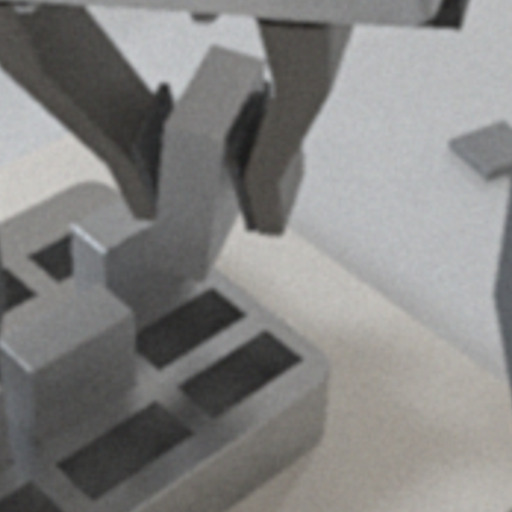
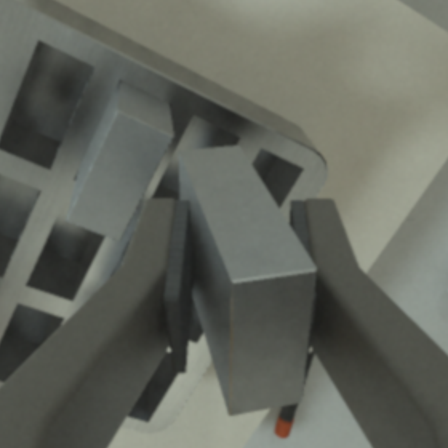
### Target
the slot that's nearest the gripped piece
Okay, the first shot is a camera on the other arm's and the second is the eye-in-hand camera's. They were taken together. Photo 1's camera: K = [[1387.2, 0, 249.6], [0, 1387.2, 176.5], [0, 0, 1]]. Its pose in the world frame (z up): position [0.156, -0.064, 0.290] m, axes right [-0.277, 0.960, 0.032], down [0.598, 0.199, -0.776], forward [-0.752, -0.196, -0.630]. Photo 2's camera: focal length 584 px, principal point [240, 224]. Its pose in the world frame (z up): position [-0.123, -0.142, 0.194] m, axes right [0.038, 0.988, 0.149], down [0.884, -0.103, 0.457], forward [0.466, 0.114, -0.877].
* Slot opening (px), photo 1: [186, 327]
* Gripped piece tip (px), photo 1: [199, 234]
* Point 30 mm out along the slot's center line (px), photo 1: [187, 232]
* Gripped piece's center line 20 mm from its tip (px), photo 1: [207, 172]
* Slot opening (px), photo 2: [192, 174]
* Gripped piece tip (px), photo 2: [209, 206]
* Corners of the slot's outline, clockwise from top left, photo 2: [193, 114], [240, 137], [190, 228], [144, 209]
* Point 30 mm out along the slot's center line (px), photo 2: [203, 228]
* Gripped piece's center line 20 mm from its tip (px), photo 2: [232, 259]
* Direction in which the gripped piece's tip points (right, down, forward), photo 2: [-0.25, -0.51, 0.82]
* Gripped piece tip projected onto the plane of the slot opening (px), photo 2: [198, 160]
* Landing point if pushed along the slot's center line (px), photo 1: [198, 319]

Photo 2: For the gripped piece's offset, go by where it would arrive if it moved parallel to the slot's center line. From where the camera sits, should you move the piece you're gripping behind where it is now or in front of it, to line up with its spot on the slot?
Behind

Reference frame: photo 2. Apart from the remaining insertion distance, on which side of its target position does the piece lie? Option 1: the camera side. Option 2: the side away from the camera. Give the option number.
1

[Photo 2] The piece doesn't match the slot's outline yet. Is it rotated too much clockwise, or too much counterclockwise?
It's rotated too much counterclockwise.

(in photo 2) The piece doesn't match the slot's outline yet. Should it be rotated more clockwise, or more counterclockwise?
It should be rotated more clockwise.

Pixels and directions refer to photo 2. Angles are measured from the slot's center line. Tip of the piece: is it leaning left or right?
Left.

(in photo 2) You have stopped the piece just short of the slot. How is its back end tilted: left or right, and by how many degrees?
Right, 5.3°

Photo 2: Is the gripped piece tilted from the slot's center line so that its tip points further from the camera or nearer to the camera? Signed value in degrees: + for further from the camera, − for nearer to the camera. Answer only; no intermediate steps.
-5.1

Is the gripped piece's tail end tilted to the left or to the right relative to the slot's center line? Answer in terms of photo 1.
Right

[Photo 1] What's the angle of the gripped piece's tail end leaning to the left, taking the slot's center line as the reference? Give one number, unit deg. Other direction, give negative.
-4.3
